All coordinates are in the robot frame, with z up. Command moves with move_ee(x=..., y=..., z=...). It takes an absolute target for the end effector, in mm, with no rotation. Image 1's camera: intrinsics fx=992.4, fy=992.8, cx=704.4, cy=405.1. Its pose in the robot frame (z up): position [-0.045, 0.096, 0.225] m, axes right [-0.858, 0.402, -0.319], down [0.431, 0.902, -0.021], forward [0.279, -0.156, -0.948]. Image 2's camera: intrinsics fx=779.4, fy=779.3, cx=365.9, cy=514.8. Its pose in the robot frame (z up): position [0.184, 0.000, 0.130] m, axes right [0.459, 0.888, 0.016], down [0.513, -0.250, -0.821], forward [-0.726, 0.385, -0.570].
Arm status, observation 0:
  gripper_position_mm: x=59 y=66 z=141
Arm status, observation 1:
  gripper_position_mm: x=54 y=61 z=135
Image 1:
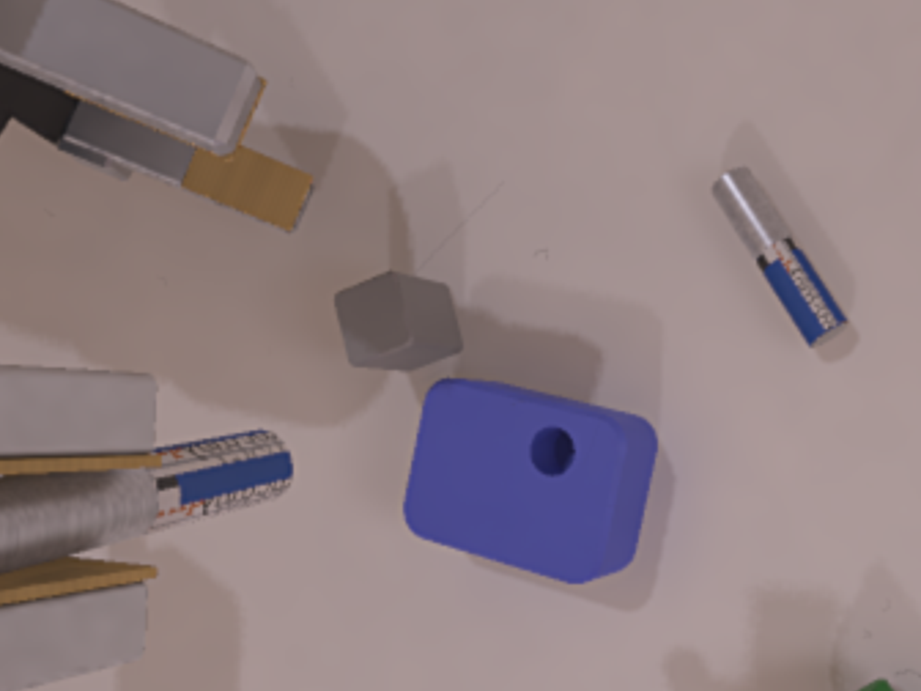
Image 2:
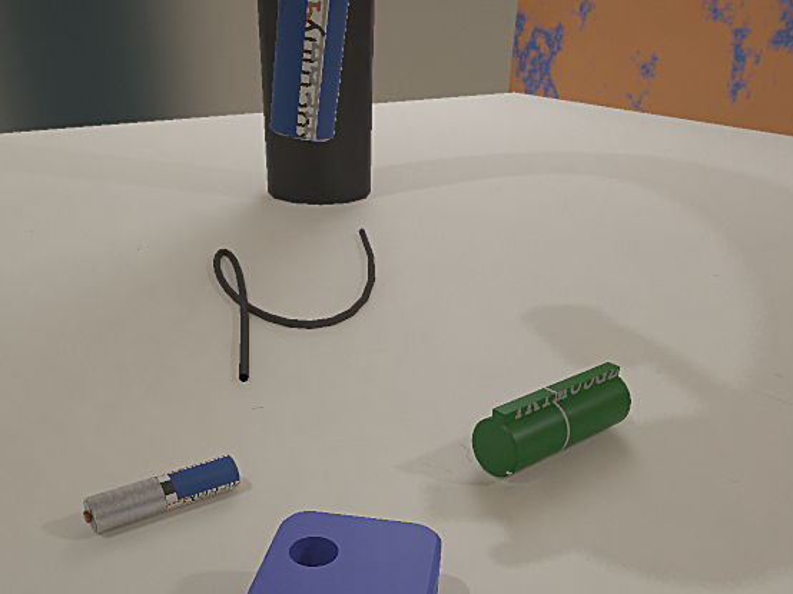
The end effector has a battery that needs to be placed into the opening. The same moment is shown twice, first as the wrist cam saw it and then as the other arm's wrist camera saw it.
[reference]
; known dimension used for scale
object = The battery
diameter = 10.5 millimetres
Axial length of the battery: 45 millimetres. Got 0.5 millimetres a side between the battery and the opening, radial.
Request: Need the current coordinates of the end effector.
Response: x=54 y=61 z=135

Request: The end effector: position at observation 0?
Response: x=59 y=66 z=141
